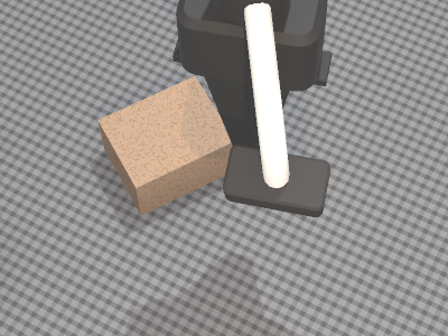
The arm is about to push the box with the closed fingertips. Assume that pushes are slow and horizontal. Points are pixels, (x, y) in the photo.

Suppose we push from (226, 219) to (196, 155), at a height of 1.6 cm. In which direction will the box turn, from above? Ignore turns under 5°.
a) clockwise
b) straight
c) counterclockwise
c
